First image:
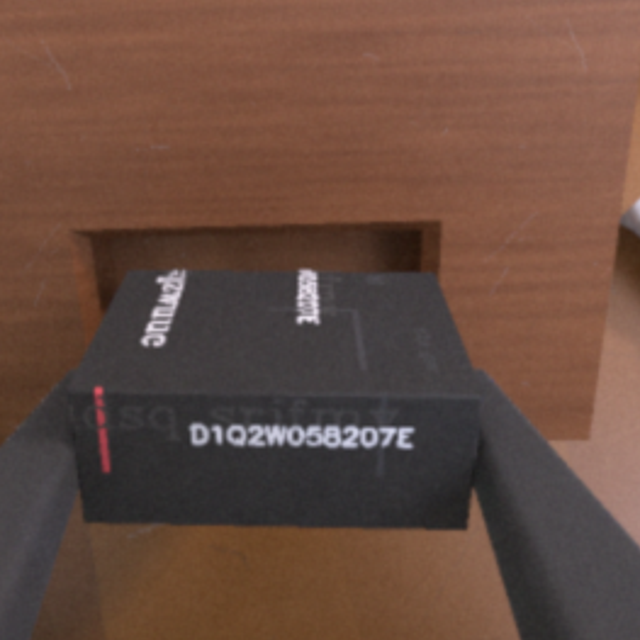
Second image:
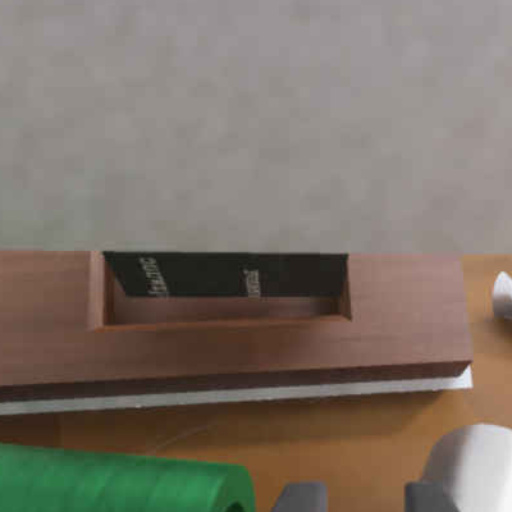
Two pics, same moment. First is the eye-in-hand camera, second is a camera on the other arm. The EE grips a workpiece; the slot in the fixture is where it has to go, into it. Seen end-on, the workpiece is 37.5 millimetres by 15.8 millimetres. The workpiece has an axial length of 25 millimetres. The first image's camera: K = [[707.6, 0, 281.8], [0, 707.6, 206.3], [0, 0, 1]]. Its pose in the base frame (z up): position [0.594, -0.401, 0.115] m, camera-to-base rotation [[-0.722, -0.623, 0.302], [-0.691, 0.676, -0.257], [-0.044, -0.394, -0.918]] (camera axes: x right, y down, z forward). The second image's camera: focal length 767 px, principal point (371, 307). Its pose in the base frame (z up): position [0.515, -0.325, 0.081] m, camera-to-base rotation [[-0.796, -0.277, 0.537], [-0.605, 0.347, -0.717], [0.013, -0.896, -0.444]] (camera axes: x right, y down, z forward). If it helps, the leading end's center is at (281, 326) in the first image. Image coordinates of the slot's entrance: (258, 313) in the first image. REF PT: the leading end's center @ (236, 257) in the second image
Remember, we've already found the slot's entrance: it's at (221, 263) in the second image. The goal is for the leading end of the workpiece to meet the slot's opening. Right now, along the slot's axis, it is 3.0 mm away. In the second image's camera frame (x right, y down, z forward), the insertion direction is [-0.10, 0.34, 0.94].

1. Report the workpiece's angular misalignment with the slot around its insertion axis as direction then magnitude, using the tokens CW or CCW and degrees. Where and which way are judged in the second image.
CW 2.3

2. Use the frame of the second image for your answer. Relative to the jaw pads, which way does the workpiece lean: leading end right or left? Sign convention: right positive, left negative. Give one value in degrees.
+1.4

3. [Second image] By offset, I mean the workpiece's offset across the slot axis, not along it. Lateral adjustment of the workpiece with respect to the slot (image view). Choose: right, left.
Left

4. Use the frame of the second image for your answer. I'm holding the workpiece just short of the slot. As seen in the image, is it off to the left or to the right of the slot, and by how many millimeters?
To the right, 3.0 mm
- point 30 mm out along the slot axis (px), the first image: (239, 475)
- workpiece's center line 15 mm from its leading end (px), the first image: (277, 397)
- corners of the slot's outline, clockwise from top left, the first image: (85, 244), (425, 235), (420, 378), (106, 384)
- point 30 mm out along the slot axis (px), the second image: (203, 183)
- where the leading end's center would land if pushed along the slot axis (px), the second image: (238, 263)
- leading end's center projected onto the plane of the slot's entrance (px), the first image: (281, 314)
